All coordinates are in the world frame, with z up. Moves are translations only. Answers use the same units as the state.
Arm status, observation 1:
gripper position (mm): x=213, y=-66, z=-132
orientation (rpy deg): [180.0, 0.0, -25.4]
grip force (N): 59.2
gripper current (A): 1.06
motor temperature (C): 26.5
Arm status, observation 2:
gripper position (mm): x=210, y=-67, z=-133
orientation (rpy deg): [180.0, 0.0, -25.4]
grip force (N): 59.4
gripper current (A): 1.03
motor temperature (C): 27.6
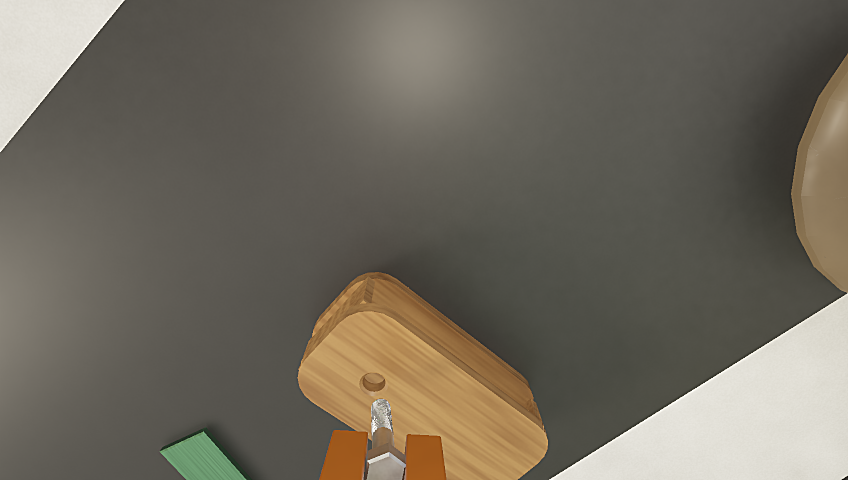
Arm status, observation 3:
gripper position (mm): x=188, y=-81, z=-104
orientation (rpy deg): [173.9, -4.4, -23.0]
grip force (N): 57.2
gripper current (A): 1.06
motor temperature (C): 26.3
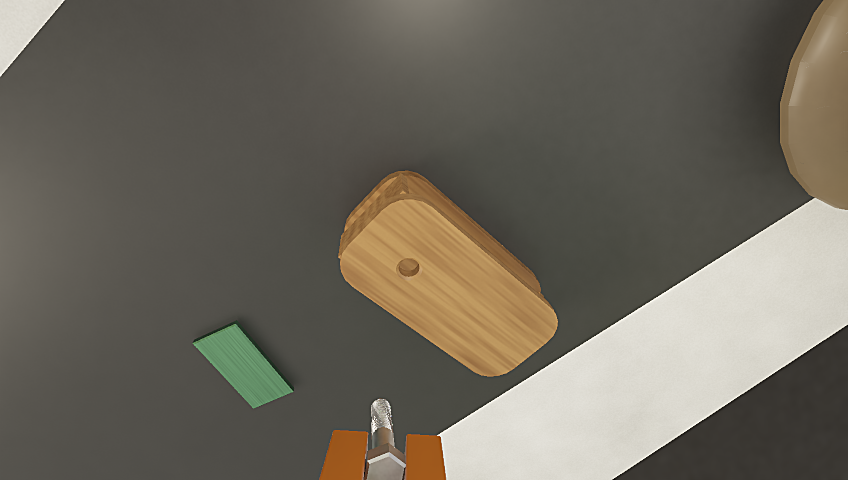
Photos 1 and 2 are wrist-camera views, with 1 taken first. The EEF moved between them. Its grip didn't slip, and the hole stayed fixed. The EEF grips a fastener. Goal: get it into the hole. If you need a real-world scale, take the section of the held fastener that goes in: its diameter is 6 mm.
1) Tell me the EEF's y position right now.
-81
